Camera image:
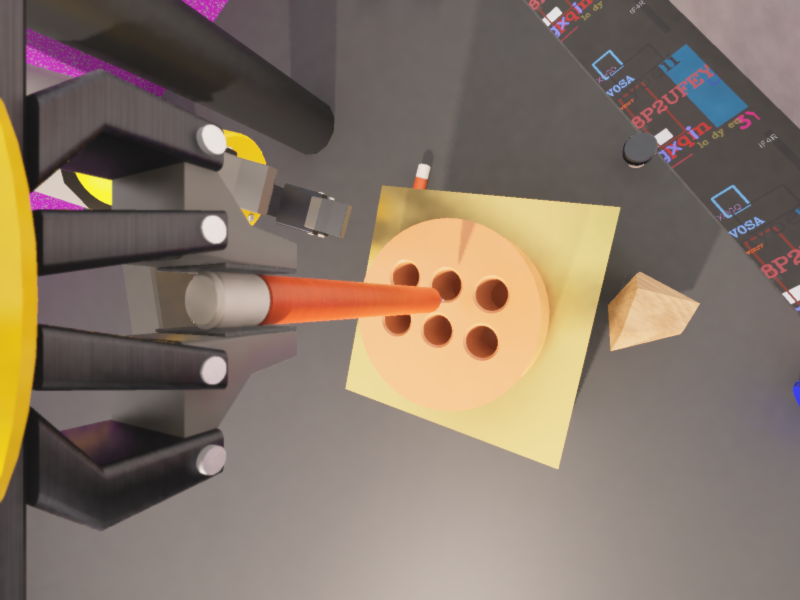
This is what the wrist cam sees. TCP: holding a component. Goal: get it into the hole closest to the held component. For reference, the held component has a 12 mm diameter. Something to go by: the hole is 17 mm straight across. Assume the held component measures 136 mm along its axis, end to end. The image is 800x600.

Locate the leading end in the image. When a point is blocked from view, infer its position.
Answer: [442, 300]
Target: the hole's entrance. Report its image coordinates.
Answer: [445, 285]
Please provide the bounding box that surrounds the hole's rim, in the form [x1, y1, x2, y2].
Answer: [431, 269, 460, 300]
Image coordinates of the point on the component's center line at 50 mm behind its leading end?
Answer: [397, 300]
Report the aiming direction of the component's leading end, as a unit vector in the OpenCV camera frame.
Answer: [0.45, 0.00, 0.89]
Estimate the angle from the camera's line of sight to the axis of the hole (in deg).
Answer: 20 deg
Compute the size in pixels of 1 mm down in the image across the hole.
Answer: 1.9
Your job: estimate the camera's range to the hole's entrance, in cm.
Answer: 21.2 cm
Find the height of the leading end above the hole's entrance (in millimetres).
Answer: 11 mm
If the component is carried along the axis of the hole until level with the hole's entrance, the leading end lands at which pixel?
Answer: [449, 300]
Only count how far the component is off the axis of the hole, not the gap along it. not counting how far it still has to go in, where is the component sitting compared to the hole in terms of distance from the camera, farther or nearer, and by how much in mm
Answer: nearer, 3 mm
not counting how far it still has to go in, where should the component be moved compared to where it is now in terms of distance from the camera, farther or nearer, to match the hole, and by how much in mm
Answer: farther, 3 mm
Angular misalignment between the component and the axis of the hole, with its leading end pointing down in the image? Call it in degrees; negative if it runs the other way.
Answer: 0
